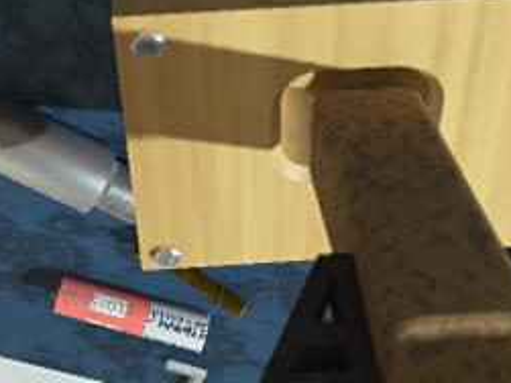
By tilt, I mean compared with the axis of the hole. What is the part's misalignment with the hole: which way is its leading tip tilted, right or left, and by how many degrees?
Left, 5 degrees

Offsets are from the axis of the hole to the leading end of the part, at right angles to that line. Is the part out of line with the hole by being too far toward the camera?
Yes

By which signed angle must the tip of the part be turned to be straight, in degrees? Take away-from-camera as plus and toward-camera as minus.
-18°

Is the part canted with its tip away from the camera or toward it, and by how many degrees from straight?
Tip away from the camera, 18°

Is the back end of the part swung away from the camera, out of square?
No

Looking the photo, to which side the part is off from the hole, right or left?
Right

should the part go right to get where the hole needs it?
no

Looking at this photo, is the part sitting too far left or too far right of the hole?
It's sitting too far right.
